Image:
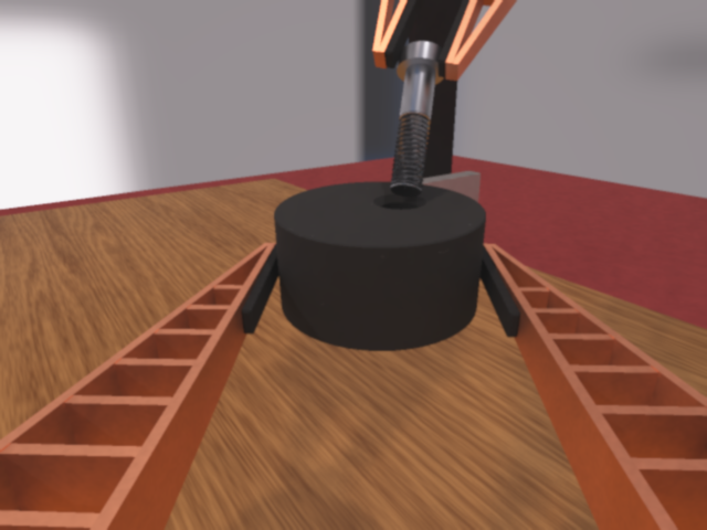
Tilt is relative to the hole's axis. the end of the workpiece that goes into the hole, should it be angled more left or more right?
right
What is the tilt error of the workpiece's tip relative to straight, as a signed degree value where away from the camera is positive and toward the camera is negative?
-37°
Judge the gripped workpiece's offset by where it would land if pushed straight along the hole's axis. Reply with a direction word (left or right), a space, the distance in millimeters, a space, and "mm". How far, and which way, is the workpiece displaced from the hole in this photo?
right 1 mm
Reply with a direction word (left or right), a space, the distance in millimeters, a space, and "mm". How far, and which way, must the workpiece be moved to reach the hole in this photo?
left 1 mm
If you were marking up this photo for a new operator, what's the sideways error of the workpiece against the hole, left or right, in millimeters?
Right, 1 mm
